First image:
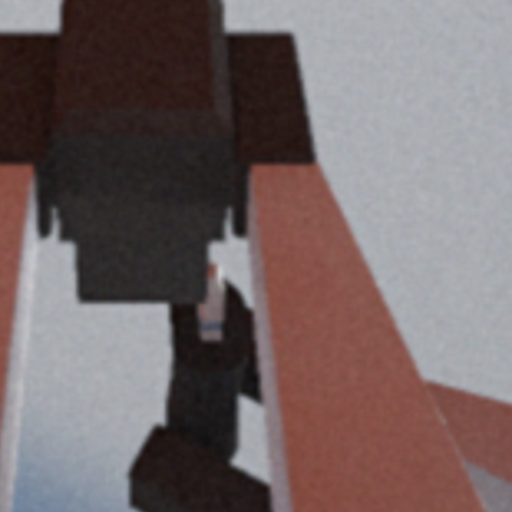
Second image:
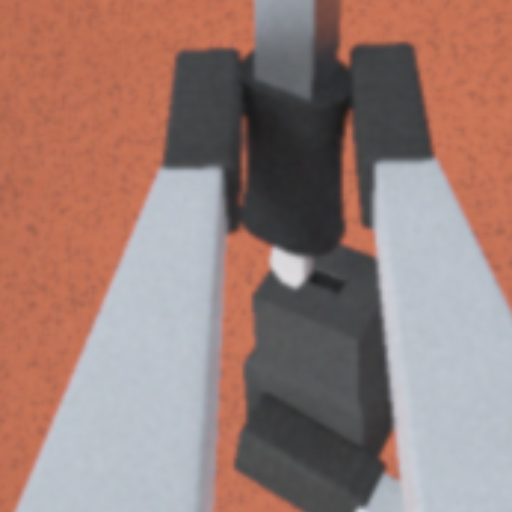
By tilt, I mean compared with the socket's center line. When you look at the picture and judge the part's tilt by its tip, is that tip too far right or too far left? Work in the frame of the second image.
The tip is too far left.

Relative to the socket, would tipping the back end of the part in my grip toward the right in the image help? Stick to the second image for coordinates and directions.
No

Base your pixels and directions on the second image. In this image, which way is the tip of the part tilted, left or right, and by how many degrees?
Left, 2.5 degrees

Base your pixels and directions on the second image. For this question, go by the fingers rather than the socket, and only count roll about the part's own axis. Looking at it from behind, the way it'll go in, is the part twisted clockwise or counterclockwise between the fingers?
clockwise

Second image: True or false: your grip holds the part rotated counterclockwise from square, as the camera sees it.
False

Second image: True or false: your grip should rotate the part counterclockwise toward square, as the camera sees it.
True

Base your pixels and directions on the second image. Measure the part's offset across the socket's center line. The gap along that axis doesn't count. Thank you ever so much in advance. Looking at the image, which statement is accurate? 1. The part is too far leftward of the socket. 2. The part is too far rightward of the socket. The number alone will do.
1

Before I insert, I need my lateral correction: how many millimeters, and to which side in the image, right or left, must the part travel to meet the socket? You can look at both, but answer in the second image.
5 mm, right

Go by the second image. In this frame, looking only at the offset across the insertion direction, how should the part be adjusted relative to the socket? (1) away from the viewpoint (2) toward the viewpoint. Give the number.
1

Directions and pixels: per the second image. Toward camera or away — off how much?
8 mm toward the camera.

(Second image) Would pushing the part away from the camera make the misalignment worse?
No
